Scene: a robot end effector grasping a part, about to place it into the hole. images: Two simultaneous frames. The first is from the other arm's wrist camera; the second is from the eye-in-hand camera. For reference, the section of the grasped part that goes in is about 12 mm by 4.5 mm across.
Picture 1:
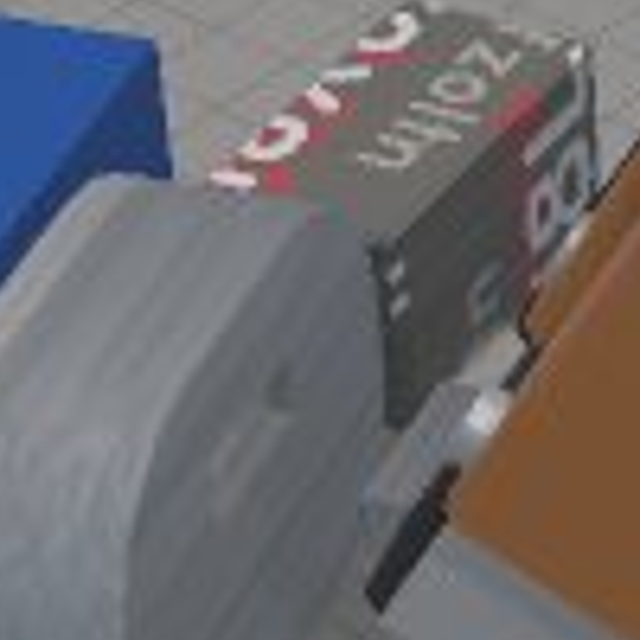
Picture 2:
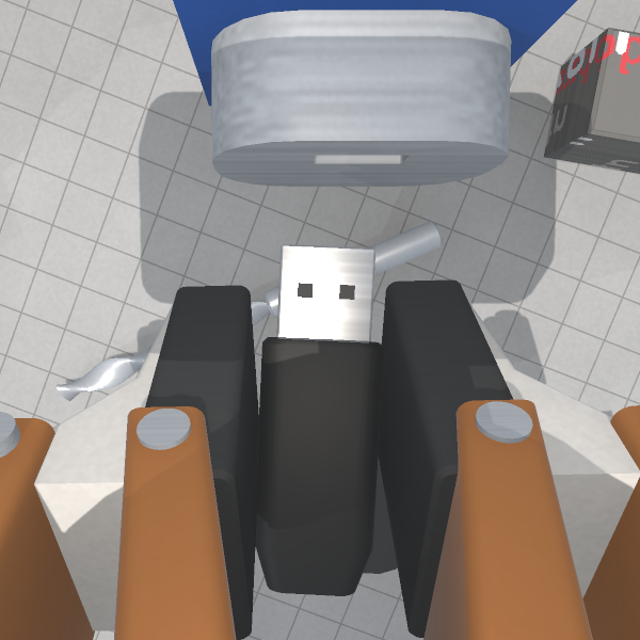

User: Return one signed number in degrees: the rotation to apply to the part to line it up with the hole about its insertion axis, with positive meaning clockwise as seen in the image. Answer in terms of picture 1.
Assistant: 2
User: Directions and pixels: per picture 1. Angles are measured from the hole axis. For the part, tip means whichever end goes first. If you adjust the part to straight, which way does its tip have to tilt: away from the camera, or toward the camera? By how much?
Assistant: Toward the camera, 3 degrees
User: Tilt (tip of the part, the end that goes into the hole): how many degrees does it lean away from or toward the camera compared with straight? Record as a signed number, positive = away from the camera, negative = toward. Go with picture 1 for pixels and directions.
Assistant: 3°
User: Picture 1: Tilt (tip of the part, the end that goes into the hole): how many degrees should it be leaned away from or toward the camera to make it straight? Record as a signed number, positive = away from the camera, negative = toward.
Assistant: -3°
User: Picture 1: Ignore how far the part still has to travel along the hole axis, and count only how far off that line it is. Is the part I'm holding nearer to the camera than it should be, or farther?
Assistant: It's nearer than it should be.
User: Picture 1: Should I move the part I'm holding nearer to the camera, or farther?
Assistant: I should move it farther.
